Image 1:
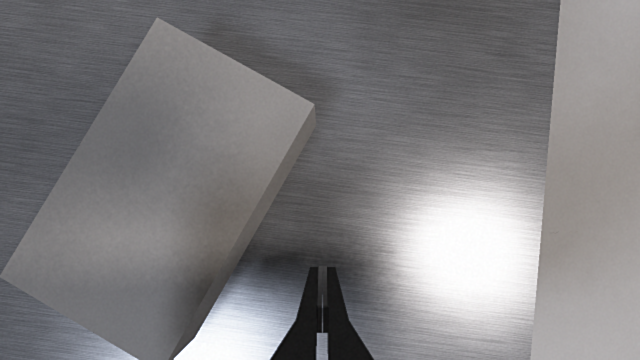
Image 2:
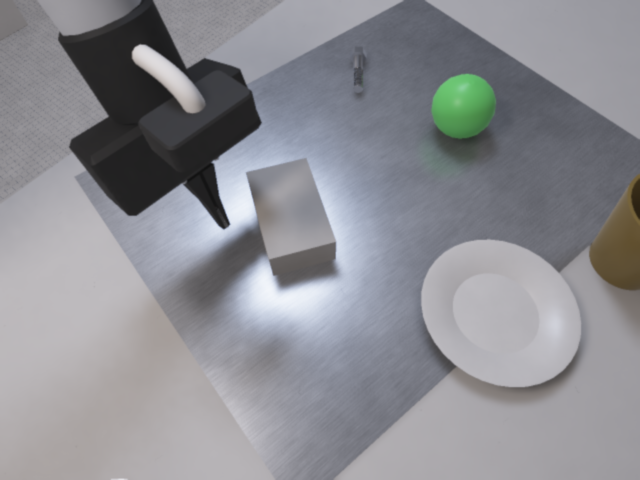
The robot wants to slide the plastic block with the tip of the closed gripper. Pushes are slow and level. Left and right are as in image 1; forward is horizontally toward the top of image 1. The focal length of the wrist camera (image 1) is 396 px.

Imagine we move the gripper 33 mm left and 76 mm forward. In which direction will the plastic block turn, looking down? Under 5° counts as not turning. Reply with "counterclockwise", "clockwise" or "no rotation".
counterclockwise
